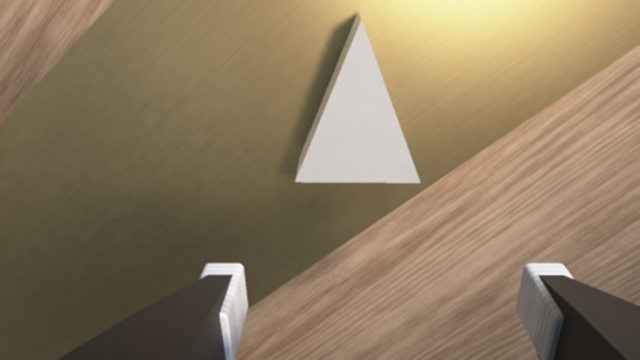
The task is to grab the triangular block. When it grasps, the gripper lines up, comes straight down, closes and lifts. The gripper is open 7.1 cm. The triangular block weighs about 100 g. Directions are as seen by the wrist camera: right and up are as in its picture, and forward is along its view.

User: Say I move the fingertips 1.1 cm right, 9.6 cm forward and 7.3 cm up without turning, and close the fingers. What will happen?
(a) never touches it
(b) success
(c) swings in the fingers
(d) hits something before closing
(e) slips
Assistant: a
